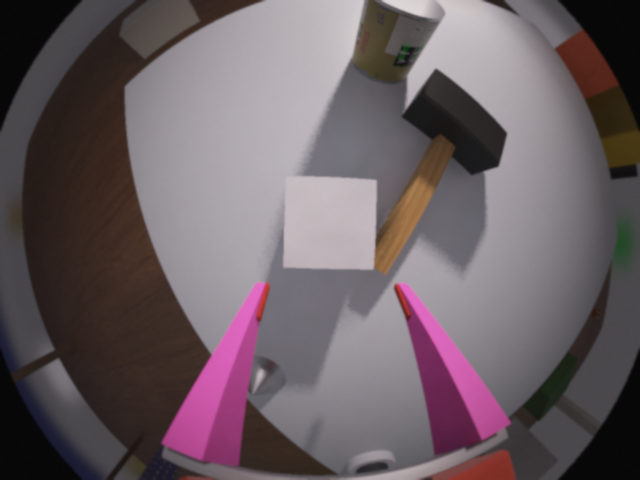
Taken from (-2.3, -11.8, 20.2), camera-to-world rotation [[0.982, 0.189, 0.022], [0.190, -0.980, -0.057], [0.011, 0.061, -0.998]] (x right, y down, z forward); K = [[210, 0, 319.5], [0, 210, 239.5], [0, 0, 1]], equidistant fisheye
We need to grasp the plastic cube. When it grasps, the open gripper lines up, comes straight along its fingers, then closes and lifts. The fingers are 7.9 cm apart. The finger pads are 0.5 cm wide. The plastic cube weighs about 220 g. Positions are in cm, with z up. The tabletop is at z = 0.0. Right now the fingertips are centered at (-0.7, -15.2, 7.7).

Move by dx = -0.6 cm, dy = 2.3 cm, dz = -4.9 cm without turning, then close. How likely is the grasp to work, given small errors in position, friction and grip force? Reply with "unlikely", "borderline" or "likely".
likely

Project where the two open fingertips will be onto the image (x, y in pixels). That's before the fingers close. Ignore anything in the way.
(279, 242) and (373, 243)

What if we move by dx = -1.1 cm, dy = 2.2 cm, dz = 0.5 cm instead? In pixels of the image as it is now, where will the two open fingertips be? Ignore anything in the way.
(254, 248) and (388, 250)

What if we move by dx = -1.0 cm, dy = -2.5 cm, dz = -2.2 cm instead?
(259, 304) and (363, 306)

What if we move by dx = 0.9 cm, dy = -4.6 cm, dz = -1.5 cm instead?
(277, 337) and (381, 337)

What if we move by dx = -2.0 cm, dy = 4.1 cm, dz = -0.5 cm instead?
(252, 215) and (376, 216)

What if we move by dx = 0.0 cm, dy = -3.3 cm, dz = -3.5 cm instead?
(273, 311) and (369, 311)

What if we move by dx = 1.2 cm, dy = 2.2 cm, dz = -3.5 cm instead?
(299, 249) and (398, 250)

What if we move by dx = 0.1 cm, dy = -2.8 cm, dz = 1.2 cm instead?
(260, 333) and (389, 333)
